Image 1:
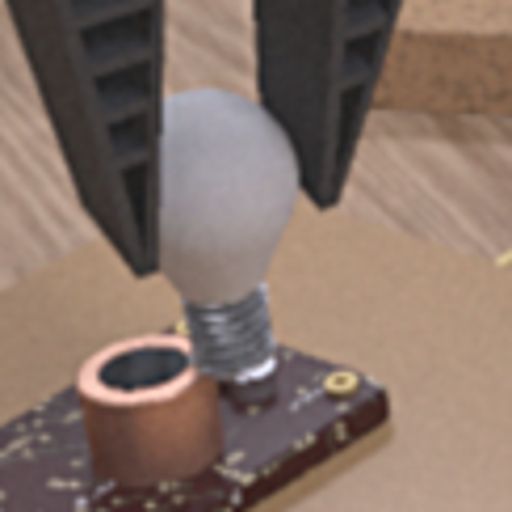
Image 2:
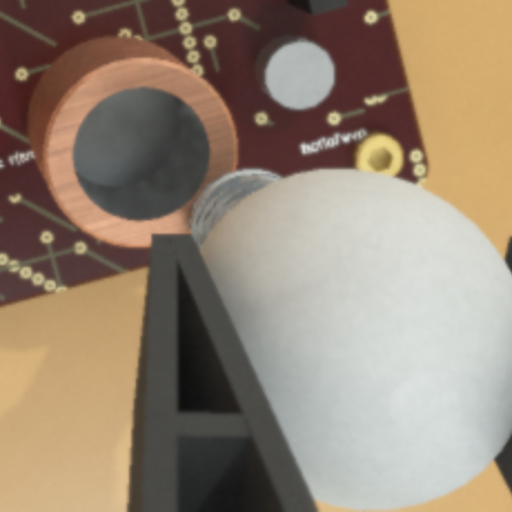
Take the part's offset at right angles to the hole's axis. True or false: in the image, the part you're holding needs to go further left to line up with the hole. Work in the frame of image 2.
True
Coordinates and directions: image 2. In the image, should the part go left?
Yes
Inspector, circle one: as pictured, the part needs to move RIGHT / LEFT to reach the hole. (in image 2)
Left
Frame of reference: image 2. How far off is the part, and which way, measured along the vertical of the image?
7.0 mm toward the bottom
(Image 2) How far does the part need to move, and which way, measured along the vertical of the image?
7.0 mm toward the top
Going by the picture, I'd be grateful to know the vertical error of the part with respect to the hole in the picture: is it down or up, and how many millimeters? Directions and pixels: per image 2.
Down, 7.0 mm
